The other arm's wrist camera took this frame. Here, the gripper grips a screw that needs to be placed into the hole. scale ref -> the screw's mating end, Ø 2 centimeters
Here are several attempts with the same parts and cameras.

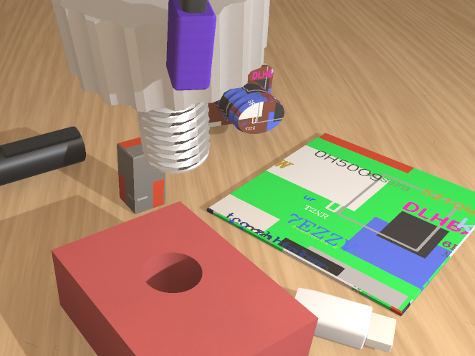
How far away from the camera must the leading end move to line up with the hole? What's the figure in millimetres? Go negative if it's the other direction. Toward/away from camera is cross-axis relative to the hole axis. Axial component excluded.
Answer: 0.1
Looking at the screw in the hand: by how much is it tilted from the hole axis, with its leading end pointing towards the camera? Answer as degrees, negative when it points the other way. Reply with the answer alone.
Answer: -13

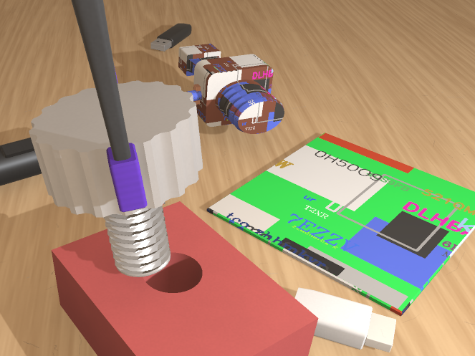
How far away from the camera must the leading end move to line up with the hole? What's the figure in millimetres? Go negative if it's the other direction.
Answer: -1.8
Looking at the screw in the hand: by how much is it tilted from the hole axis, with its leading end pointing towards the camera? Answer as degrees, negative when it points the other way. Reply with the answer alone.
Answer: 3

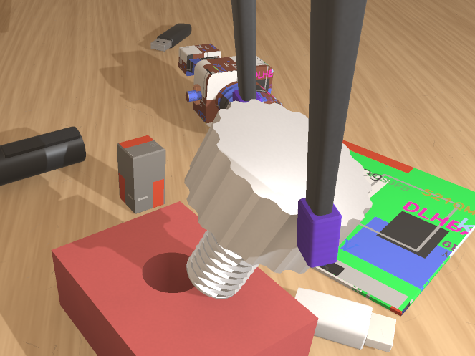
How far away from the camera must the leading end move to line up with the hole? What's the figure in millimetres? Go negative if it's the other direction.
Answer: 5.4
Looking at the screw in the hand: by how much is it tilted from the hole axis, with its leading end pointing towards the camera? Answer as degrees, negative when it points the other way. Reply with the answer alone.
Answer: -7

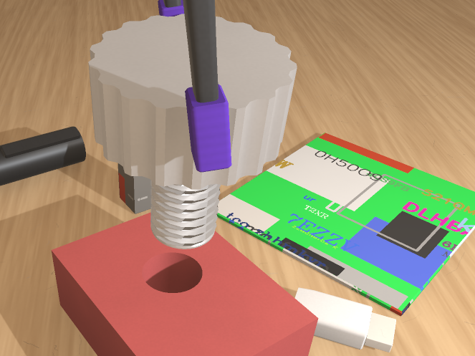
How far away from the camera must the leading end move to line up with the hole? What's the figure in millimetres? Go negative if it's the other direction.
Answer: 10.6
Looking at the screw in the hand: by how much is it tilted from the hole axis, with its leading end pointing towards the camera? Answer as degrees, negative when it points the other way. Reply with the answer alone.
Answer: -5

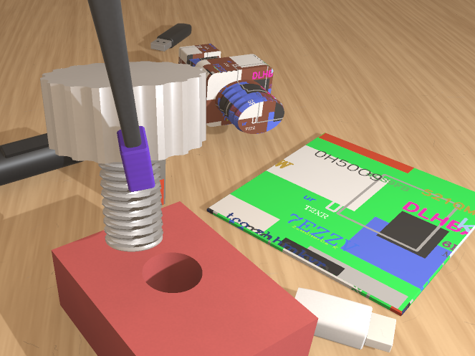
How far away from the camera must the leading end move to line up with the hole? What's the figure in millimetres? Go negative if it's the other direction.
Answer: -3.1
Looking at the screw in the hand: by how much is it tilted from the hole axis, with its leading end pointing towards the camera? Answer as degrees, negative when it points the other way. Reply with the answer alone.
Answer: 14

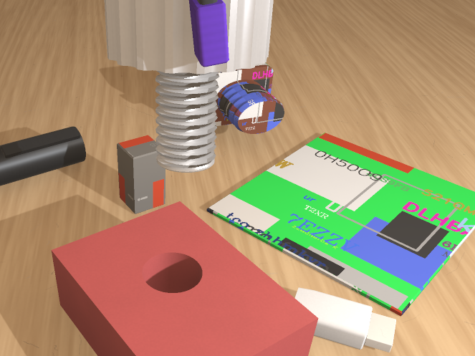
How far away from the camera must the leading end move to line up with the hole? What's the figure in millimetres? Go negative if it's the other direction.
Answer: -16.9
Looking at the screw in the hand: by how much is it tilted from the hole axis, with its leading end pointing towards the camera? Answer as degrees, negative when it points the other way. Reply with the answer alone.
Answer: 9

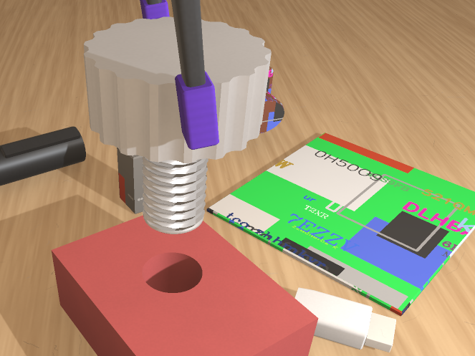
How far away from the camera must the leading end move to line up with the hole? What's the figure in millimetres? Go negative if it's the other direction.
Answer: 0.0
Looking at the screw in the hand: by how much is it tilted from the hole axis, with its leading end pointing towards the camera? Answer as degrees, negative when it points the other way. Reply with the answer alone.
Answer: 0

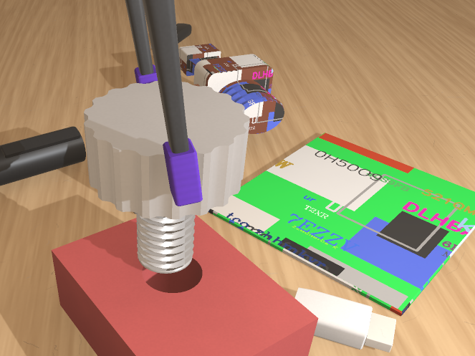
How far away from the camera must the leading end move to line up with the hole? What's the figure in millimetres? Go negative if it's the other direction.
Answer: -5.8
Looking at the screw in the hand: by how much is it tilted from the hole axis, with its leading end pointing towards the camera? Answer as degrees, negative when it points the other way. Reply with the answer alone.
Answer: 0
